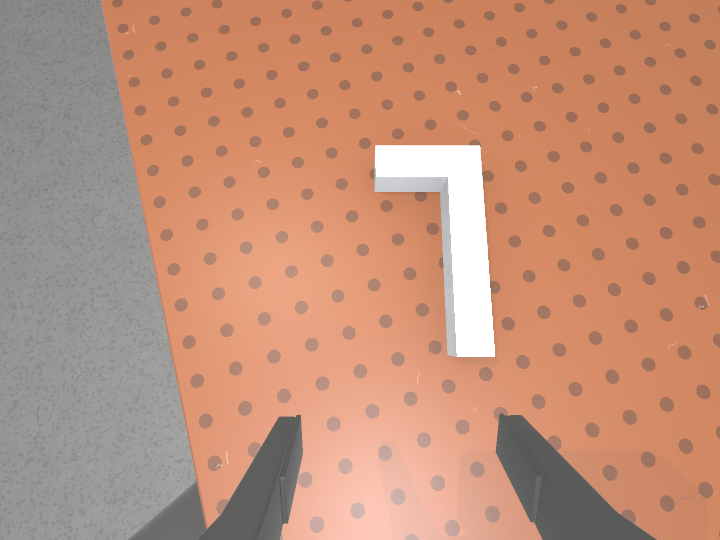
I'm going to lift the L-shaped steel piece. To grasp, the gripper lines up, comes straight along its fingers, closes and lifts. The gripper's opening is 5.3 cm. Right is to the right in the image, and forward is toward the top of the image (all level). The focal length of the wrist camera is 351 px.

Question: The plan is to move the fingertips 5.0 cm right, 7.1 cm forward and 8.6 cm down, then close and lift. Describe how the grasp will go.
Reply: It's held firmly, and lifts cleanly.

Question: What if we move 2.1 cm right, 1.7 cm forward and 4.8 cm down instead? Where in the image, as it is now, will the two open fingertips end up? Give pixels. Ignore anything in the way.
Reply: (374, 359) and (502, 358)

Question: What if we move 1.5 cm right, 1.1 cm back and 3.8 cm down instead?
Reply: (358, 437) and (501, 437)

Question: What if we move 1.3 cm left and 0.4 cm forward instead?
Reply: (254, 418) and (447, 416)

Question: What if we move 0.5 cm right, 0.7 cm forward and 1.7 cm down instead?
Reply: (328, 397) and (492, 396)

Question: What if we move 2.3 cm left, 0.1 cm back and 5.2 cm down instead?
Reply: (267, 403) and (394, 402)

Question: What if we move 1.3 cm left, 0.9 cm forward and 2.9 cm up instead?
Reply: (215, 423) and (484, 421)
